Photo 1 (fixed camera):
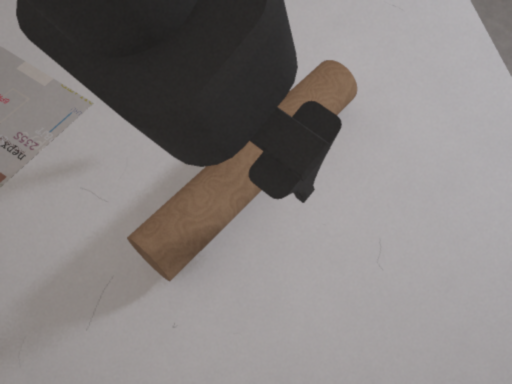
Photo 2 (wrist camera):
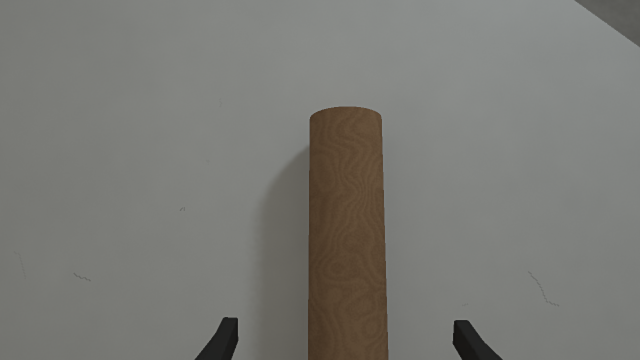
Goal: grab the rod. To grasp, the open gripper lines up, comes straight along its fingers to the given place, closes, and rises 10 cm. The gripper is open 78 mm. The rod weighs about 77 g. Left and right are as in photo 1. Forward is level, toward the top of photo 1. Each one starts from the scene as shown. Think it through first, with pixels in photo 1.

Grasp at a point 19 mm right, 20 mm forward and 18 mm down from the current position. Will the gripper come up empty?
Open fingertips: [230, 103] and [328, 175]
Their height above the table: 14 mm
Way in: clear.
The fingers overlap it by 19 mm from their tips.
Width at the pads: 30 mm
Once gripped, the pads press on it head-on.
Weight: about 77 g
Center of mass: [253, 159]
The pads can hold that.
Answer: No

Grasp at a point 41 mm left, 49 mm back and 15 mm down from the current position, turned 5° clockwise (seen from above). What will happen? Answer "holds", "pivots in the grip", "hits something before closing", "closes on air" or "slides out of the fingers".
Open fingertips: [123, 193] and [215, 296]
Their height above the table: 17 mm
Way in: clear.
The fingers overlap it by 17 mm from their tips.
Width at the pads: 31 mm
Once gripped, the pads press on it about 10° from head-on.
Weight: about 77 g
Center of mass: [253, 159]
The pads can hold that.
Answer: holds

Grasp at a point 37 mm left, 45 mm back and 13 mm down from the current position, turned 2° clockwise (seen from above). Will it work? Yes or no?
Open fingertips: [127, 186] and [225, 284]
Their height above the table: 19 mm
Way in: clear.
The fingers overlap it by 14 mm from their tips.
Width at the pads: 30 mm
Once gripped, the pads press on it about 5° from head-on.
Weight: about 77 g
Center of mass: [253, 159]
The pads can hold that.
Answer: Yes

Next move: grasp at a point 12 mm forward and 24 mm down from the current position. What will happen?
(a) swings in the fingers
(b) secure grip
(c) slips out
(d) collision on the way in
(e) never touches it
Open fingertips: [200, 119] and [294, 192]
Their height above the table: 8 mm
Way in: clear.
The fingers overlap it by 26 mm from their tips.
Width at the pads: 30 mm
Once gripped, the pads press on it head-on.
Weight: about 77 g
Center of mass: [253, 159]
The pads can hold that.
Answer: b

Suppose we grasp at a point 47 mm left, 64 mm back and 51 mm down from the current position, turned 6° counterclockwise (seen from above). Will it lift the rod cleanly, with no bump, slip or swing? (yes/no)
Open fingertips: [114, 251] and [216, 330]
Their height above the table: -19 mm
Way in: a finger hits the table at [207, 347].
Answer: no

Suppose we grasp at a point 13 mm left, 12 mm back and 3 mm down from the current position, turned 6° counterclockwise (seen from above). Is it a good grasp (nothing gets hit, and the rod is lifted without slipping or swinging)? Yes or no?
Open fingertips: [167, 133] and [281, 207]
Their height above the table: 29 mm
Way in: clear.
The fingers overlap it by 4 mm from their tips.
They meet a corner or a slope.
That's too steep for friction to hold.
Answer: No

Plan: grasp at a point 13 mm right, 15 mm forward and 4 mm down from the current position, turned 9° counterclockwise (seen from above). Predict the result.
Open fingertips: [212, 101] and [328, 162]
Their height above the table: 28 mm
Way in: clear.
The fingers overlap it by 5 mm from their tips.
They meet a corner or a slope.
That's too steep for friction to hold.
Answer: It slips out of the fingers as they lift.

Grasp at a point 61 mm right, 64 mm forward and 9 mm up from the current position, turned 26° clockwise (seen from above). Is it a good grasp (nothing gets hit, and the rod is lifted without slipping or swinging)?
Open fingertips: [320, 11] and [381, 99]
Their height above the table: 41 mm
Way in: clear.
Between the pads: nothing. They close 10 mm short of it.
Answer: No
